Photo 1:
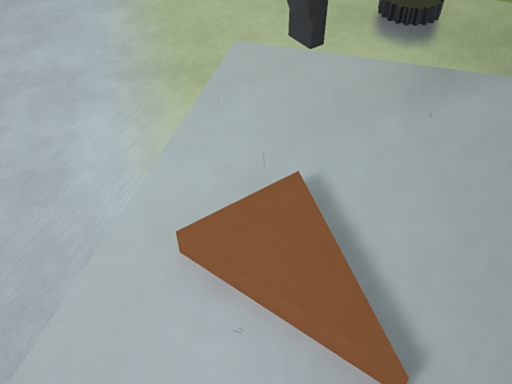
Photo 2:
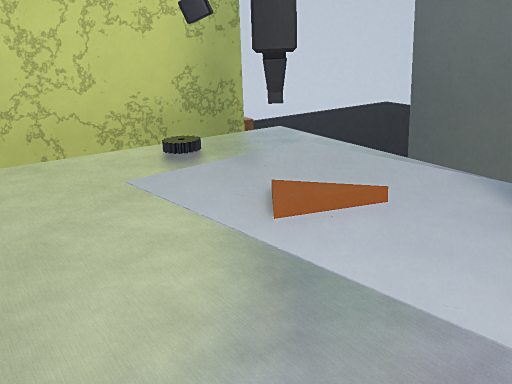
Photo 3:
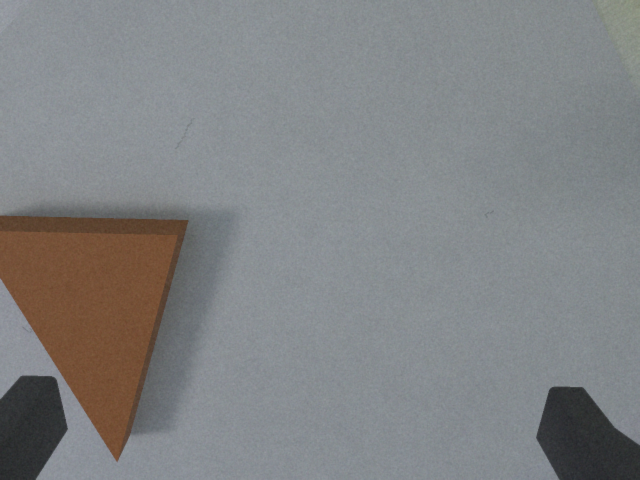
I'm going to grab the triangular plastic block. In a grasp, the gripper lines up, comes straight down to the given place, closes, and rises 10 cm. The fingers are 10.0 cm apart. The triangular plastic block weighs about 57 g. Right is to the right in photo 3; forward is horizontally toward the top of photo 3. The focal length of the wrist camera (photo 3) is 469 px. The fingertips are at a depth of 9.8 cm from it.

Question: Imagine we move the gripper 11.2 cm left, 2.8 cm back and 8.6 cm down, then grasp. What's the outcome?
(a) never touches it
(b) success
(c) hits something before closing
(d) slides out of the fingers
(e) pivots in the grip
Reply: c
